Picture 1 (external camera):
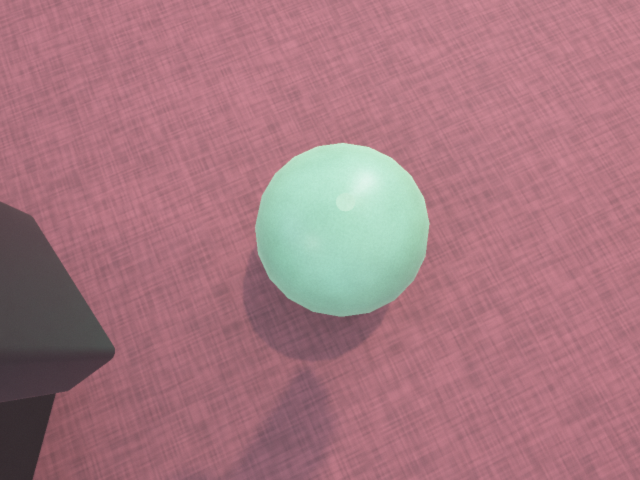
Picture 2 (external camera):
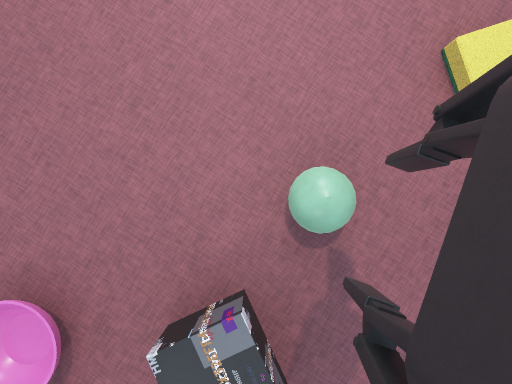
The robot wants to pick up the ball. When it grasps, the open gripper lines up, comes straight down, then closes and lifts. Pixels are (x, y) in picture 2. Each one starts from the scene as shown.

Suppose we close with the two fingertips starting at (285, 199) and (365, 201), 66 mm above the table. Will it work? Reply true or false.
false

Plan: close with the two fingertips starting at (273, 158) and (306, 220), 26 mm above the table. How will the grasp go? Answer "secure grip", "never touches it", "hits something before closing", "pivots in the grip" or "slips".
hits something before closing

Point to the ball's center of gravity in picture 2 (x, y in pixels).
(321, 199)
